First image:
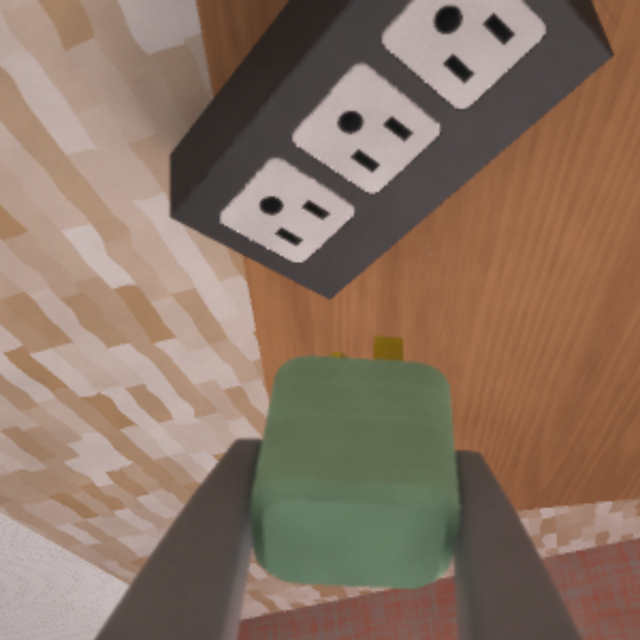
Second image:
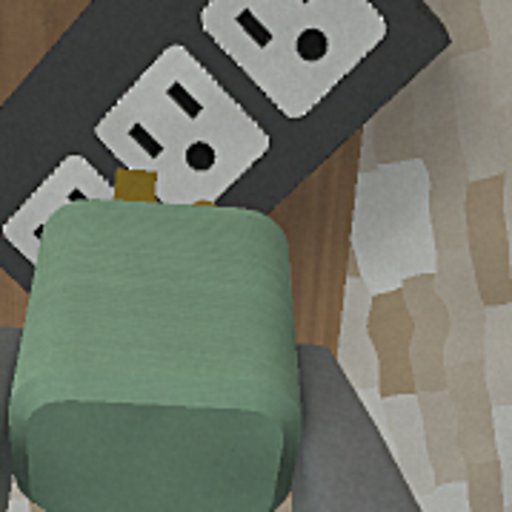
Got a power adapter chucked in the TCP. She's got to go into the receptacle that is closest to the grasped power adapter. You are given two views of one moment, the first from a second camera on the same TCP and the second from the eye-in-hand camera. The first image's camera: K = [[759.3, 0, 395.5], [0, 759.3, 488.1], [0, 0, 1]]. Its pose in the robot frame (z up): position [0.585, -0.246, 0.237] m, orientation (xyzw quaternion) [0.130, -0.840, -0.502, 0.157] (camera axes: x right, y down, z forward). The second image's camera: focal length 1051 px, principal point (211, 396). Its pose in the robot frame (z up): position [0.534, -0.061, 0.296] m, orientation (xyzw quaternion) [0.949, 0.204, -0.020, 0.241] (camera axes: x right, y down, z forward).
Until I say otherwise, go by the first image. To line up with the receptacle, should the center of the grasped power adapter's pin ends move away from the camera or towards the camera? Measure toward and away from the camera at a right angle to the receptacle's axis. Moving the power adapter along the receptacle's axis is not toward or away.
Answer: towards
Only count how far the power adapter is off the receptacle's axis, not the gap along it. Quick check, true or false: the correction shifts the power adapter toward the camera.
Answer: True
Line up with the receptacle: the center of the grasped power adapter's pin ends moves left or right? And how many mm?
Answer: 9.3 mm right
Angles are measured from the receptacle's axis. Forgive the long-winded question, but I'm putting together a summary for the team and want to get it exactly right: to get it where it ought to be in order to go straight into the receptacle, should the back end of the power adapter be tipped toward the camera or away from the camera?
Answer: Away
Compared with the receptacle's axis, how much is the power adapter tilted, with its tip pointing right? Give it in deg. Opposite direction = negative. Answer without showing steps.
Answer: 5.9
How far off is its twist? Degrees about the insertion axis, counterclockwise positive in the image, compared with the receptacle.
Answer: +39.0
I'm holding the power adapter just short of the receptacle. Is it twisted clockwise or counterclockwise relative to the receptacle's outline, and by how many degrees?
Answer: Counterclockwise, 39.0 degrees.
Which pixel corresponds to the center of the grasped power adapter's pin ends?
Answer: (363, 360)
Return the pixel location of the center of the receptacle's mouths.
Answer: (367, 134)
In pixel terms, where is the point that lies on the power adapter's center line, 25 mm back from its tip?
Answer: (359, 433)
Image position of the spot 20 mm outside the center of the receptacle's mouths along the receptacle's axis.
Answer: (376, 189)
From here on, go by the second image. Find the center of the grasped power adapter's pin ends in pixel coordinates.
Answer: (167, 208)
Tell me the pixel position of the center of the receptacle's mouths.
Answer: (181, 137)
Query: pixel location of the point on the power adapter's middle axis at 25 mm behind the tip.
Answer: (162, 309)
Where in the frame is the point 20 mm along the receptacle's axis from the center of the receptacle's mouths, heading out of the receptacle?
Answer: (165, 160)
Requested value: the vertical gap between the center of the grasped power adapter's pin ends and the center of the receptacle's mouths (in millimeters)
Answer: 68.3
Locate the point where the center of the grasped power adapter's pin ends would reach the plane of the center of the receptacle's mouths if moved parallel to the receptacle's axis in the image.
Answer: (221, 117)
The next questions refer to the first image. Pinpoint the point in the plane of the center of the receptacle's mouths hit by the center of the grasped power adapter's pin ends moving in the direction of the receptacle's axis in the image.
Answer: (334, 153)
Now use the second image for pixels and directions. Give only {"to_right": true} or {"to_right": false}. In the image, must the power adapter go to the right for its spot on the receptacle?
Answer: {"to_right": false}
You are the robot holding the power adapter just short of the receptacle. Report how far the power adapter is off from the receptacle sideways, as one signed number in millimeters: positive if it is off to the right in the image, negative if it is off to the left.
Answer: +9.0 mm
